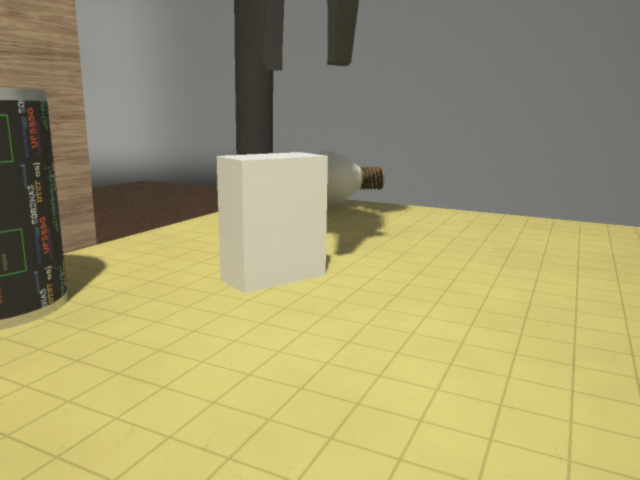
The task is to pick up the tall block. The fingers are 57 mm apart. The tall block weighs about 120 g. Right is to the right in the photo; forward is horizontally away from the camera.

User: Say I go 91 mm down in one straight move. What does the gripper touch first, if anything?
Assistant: Nothing
